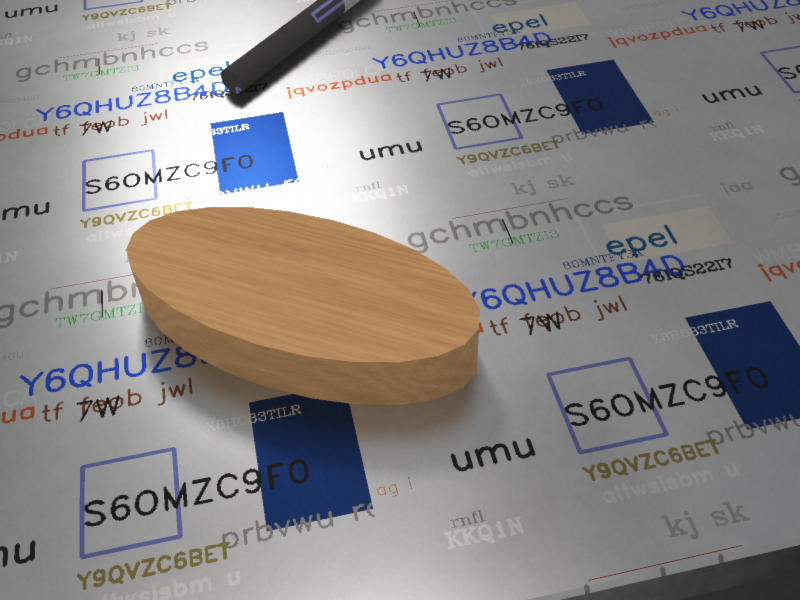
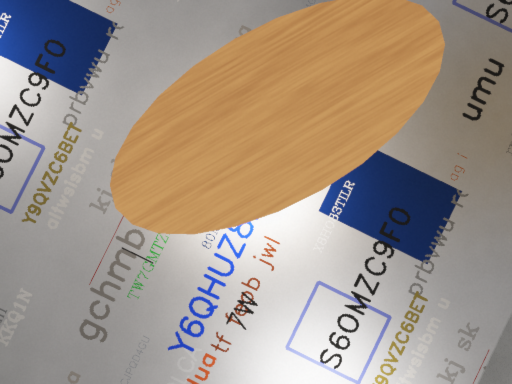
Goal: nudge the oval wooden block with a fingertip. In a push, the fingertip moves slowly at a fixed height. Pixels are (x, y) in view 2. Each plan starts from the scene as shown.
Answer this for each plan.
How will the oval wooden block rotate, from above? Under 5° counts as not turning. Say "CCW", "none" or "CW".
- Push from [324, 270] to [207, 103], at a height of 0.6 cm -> CW
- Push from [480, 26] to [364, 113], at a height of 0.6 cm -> CW
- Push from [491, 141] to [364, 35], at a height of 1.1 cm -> CCW
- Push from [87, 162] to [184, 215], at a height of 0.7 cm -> CCW
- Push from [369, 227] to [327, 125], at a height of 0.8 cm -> CCW
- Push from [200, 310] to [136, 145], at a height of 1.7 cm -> CW
